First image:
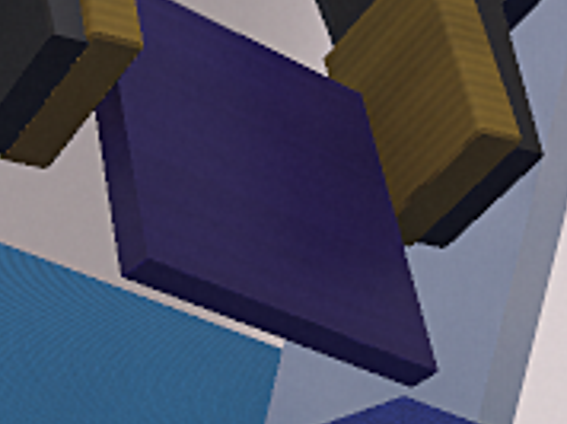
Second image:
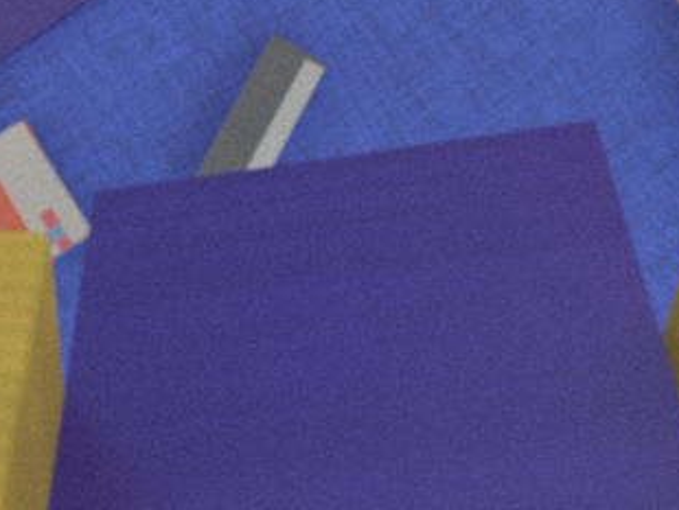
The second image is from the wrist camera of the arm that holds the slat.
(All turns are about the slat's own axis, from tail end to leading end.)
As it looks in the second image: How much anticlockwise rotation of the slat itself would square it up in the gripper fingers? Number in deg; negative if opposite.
-13
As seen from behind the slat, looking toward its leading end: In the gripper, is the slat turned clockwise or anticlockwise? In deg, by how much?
Anticlockwise, 13°
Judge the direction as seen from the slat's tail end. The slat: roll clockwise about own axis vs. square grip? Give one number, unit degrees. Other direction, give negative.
-13
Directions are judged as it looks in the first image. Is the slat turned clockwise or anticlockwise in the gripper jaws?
Clockwise
